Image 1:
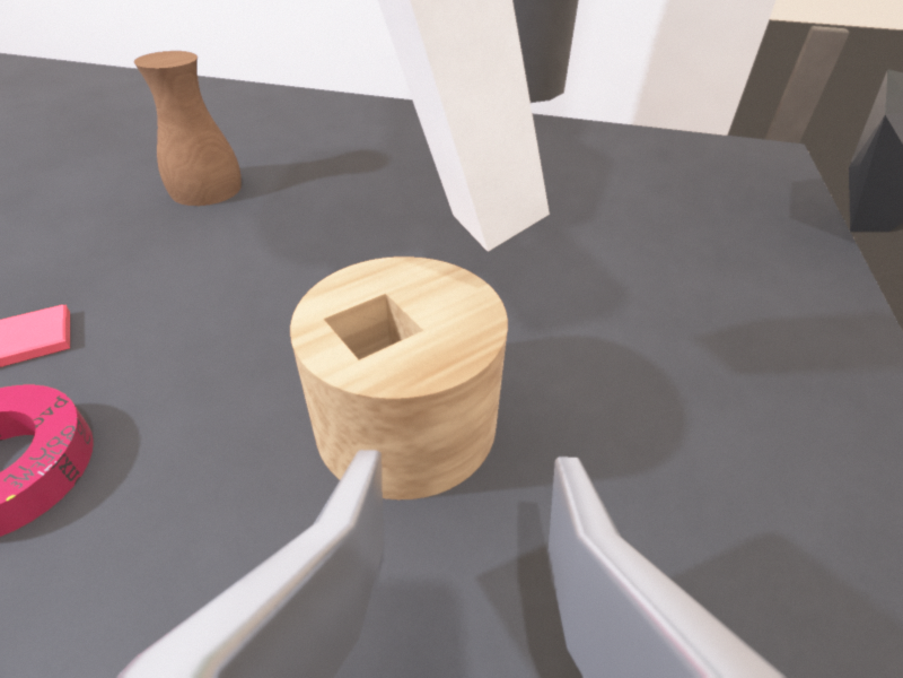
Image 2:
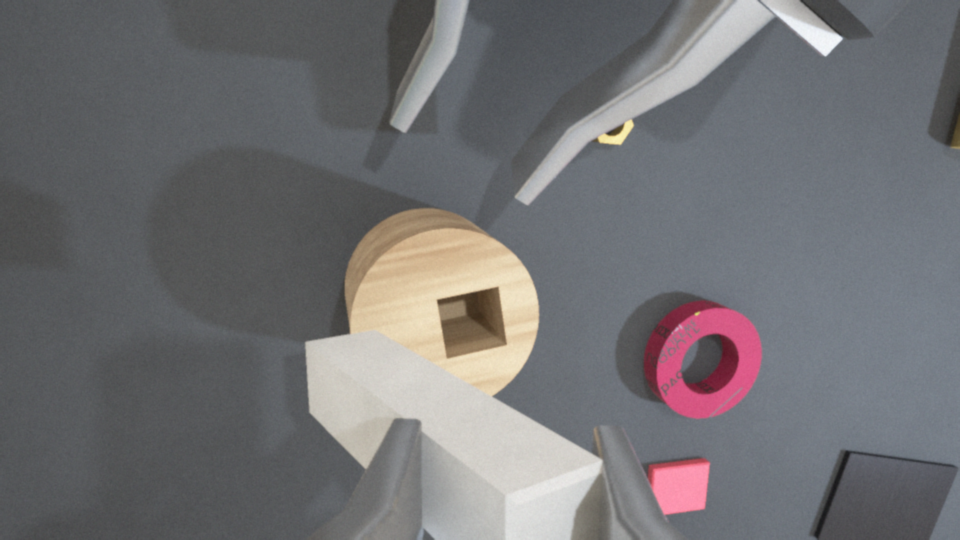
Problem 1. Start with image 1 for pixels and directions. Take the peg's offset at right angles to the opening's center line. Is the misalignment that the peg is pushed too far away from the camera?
Yes
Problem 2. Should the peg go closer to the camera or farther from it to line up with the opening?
Closer
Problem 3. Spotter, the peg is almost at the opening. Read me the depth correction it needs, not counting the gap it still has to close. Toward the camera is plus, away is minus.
+19.4 mm
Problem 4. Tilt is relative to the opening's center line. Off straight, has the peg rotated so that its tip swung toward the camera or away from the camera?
Away from the camera
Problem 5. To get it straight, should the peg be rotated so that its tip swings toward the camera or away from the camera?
Toward the camera
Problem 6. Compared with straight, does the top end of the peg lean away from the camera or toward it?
toward
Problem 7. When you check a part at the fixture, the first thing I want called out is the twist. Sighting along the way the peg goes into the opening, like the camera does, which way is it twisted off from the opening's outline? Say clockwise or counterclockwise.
clockwise
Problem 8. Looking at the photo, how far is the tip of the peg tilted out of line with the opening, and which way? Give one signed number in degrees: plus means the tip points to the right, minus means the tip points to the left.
17°
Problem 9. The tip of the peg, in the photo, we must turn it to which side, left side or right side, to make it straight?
left
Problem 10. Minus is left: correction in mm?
-31.4 mm
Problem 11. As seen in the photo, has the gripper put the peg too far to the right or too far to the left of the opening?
It has put it too far to the right.
